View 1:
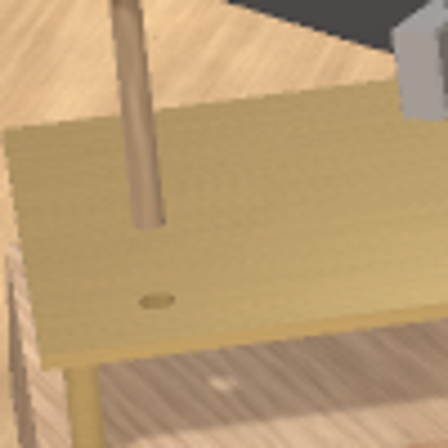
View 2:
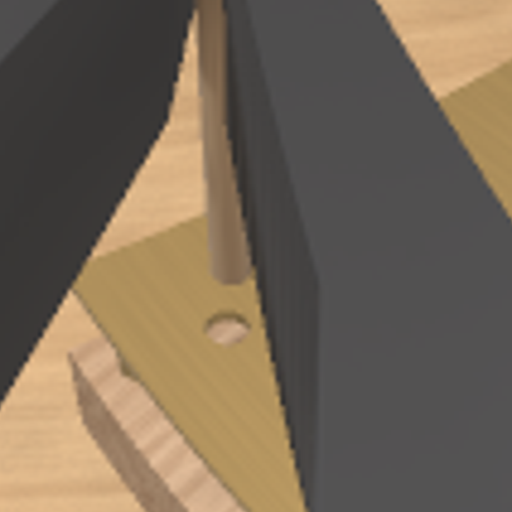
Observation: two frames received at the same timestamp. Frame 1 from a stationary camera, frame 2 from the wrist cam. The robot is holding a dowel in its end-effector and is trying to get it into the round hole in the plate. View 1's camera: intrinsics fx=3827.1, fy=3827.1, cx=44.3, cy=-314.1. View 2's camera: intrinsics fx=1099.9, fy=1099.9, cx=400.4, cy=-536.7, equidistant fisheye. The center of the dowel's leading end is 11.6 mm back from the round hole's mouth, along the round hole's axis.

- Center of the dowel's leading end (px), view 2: (230, 270)
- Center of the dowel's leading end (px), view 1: (149, 223)
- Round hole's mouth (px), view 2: (227, 327)
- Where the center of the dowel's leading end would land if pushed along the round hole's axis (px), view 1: (157, 298)
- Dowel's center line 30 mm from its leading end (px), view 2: (222, 86)
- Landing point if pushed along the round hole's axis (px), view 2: (234, 325)
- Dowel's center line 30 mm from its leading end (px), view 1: (127, 23)
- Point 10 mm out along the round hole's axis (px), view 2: (224, 280)
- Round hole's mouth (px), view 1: (157, 301)
